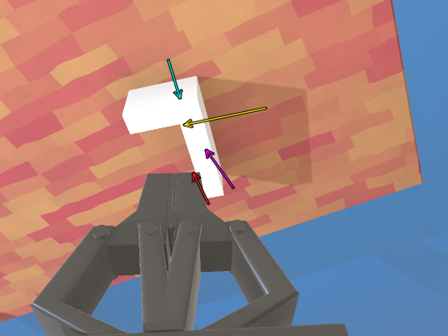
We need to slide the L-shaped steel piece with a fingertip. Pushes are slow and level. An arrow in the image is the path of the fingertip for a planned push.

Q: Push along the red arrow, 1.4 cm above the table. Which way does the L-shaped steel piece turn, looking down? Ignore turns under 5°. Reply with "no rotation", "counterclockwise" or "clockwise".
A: no rotation
